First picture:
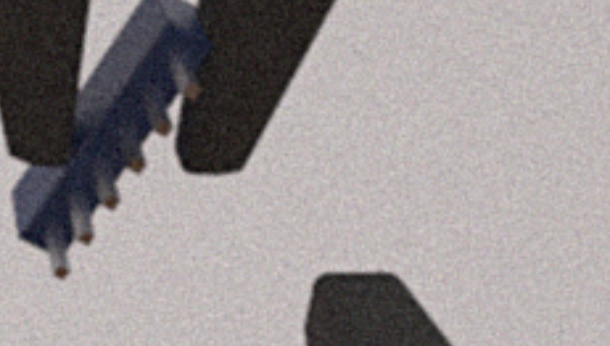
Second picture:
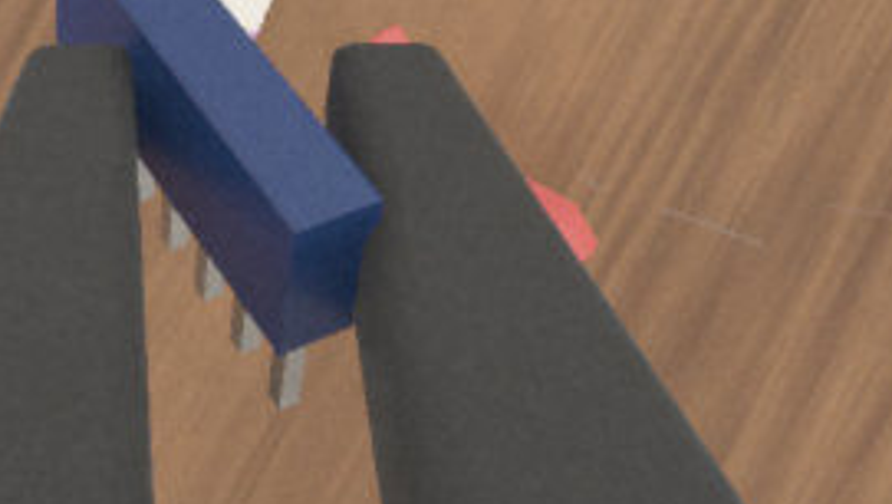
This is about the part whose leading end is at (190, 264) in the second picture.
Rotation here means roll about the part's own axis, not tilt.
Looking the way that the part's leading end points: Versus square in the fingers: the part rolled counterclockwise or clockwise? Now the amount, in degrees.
Counterclockwise, 26°
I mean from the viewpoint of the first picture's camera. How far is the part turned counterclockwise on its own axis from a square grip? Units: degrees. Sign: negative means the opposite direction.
-26
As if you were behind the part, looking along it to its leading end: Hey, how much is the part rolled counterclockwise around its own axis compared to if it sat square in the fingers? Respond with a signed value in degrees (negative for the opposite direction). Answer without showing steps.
+26
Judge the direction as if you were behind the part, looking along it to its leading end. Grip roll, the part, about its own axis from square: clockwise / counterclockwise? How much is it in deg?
Counterclockwise, 26°
